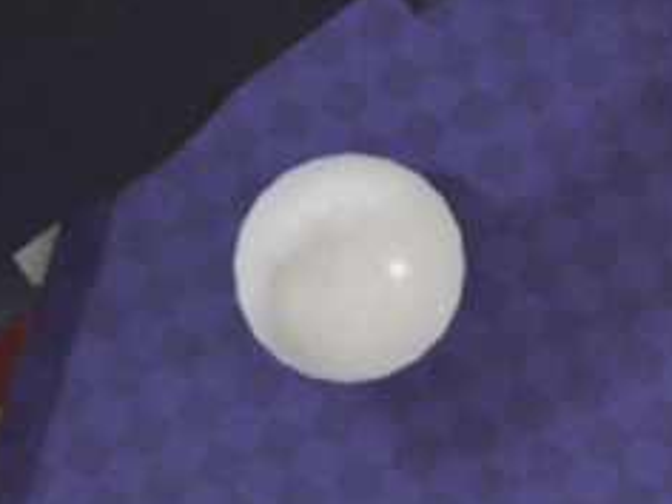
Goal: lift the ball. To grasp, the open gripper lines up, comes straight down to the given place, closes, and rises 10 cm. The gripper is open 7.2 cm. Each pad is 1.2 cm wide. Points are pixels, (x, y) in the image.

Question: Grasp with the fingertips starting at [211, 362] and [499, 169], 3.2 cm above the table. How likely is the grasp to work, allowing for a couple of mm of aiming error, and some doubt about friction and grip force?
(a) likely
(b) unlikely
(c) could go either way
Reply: c
